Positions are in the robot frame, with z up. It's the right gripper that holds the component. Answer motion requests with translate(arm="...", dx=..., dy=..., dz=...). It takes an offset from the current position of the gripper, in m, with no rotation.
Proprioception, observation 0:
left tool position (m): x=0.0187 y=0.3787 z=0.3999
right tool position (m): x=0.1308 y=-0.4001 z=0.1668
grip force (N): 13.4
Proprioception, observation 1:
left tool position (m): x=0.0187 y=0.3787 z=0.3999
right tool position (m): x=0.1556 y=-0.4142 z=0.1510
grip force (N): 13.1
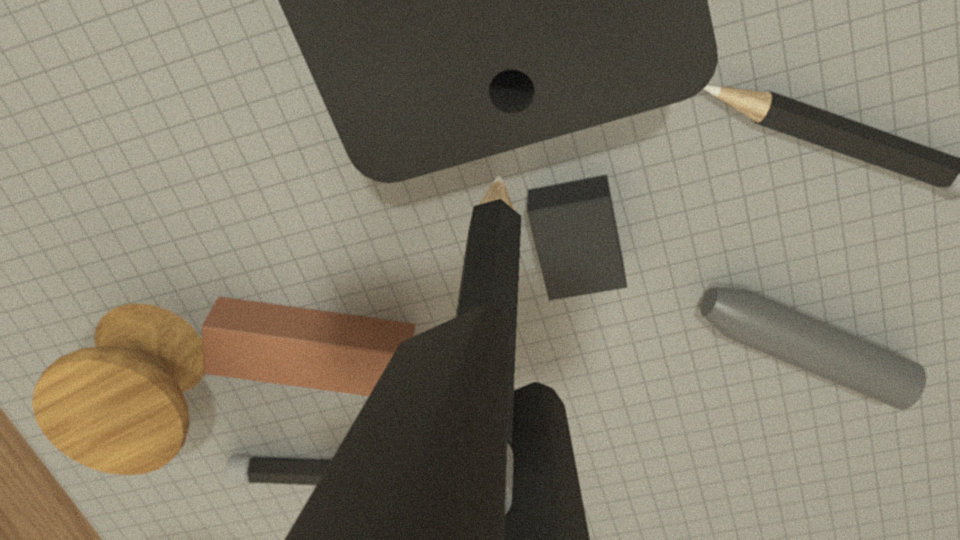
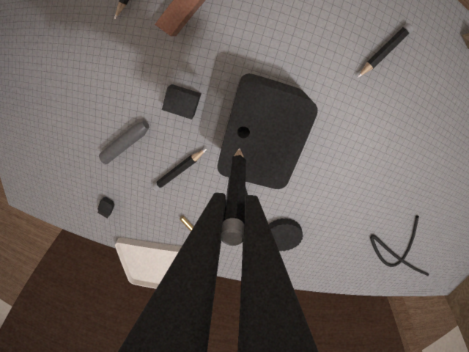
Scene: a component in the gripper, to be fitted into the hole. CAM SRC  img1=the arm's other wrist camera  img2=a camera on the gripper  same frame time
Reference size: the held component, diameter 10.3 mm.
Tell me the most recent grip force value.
13.1 N

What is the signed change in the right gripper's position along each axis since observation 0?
x=0.0248 y=-0.0141 z=-0.0158
